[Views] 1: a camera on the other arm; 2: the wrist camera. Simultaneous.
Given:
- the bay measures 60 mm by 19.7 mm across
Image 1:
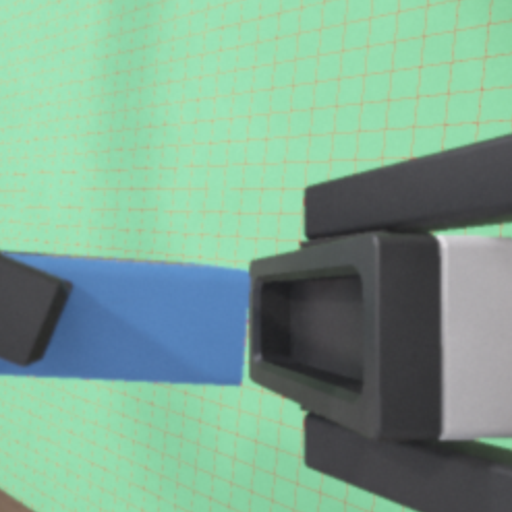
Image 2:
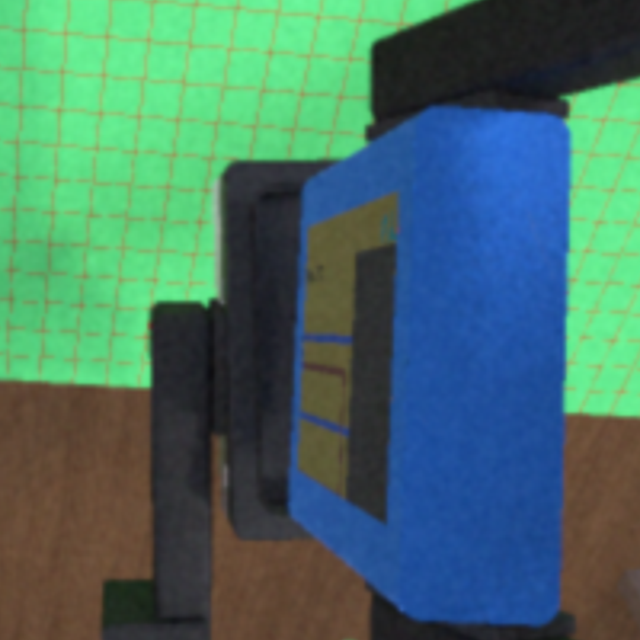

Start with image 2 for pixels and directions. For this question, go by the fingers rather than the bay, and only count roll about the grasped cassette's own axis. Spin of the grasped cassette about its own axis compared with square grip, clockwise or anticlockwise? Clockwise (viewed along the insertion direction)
Clockwise

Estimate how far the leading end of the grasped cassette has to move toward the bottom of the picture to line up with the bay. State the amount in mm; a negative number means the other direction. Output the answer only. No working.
+0.2

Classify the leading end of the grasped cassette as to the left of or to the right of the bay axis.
Right

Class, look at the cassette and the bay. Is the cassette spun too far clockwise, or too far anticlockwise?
clockwise

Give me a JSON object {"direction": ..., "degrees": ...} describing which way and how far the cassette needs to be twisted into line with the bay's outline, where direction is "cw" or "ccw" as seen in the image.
{"direction": "ccw", "degrees": 5}

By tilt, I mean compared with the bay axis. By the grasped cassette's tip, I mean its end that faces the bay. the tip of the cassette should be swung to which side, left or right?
right

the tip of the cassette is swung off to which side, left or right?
left

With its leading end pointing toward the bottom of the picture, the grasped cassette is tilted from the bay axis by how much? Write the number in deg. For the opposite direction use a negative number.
+1
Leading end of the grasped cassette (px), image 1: [210, 311]
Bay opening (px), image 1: [295, 326]
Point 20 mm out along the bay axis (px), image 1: [198, 325]
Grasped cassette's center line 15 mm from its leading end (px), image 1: [136, 307]
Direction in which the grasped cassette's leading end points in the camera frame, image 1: [0.99, 0.06, 0.10]
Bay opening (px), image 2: [312, 347]
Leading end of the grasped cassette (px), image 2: [350, 349]
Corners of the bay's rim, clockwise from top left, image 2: [256, 190], [359, 189], [369, 506], [265, 508]
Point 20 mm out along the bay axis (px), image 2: [336, 351]
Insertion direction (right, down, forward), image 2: [-0.02, 0.06, 1.00]
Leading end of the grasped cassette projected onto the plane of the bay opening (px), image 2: [327, 346]
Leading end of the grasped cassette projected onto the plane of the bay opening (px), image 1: [294, 312]
